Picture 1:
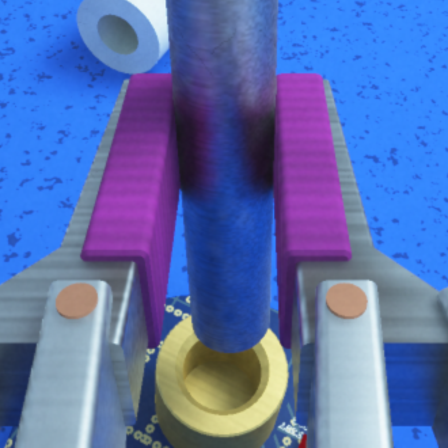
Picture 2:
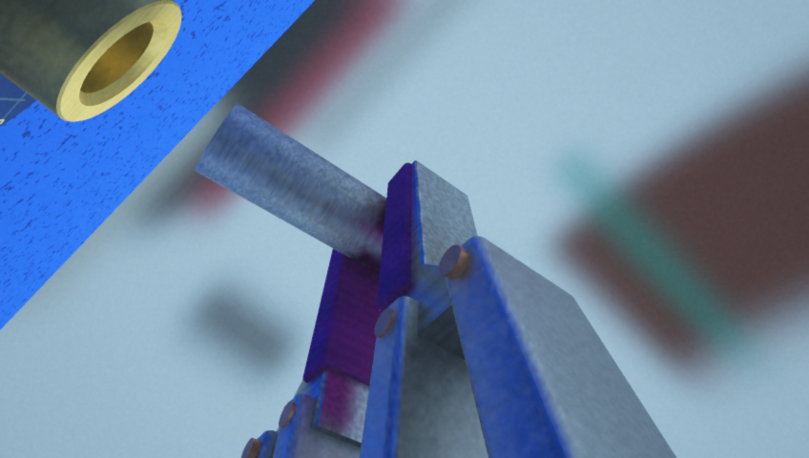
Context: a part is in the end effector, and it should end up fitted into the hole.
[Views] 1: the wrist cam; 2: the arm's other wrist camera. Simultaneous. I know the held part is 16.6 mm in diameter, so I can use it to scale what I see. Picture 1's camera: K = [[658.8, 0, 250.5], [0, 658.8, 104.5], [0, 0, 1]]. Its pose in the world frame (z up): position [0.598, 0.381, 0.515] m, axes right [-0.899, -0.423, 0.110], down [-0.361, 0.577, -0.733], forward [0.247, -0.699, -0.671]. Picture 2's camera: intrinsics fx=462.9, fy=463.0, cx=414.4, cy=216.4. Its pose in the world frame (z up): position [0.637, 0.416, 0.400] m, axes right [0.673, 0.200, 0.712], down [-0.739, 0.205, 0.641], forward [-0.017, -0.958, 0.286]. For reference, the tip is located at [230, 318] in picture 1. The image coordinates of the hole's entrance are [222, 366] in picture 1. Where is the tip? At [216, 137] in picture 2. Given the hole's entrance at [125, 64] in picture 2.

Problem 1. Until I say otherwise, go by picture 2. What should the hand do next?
Tilt the part's rear end 9 degrees down in the image and 3 degrees towards the camera, pivoting on its tip. Then slide it straight in.
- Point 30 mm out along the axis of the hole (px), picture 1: [234, 297]
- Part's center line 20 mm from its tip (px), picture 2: [300, 187]
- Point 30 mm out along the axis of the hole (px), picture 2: [251, 167]
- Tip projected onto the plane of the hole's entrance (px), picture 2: [127, 63]
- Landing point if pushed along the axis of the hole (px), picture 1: [222, 364]
